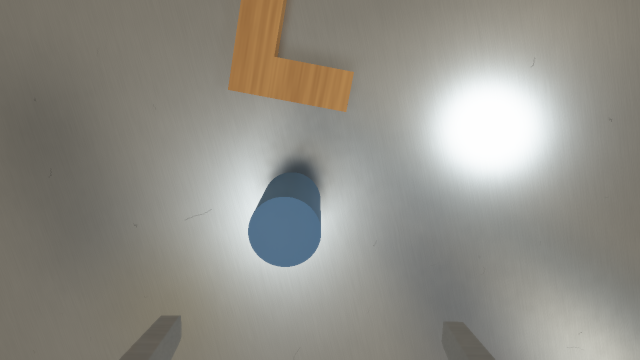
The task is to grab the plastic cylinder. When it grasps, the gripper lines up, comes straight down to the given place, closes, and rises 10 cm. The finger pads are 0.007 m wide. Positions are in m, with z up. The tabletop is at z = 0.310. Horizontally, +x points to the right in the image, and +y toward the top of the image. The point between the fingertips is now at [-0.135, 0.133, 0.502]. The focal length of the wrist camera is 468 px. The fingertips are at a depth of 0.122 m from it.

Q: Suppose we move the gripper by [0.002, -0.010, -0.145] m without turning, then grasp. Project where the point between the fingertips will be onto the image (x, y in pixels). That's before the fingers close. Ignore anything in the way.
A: [319, 216]

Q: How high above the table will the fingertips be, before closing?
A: 0.047 m

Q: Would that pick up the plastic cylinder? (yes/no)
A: no
